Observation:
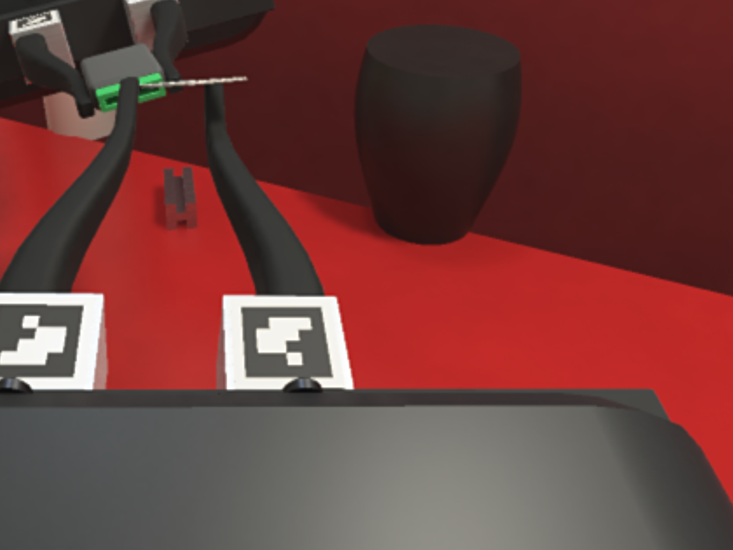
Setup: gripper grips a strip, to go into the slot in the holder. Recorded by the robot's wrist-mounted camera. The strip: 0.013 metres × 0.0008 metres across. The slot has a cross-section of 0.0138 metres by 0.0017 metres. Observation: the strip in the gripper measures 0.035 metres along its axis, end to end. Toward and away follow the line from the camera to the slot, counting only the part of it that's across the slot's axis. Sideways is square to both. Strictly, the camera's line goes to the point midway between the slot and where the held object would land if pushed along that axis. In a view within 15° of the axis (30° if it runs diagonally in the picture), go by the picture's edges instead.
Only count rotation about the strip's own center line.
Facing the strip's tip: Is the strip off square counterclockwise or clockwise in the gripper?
clockwise
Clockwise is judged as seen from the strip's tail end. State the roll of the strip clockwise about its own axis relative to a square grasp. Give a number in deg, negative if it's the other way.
-8
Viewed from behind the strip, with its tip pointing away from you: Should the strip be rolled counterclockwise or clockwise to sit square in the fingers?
clockwise
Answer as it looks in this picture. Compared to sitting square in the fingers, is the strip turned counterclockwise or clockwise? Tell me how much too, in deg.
counterclockwise, 8°
